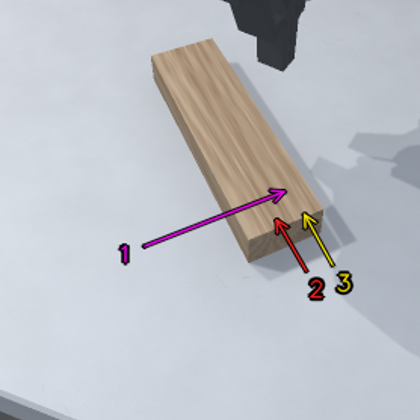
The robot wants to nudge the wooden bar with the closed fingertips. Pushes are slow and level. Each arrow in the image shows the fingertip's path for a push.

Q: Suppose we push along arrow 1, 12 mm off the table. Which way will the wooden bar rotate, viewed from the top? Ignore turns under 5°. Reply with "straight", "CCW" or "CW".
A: CCW
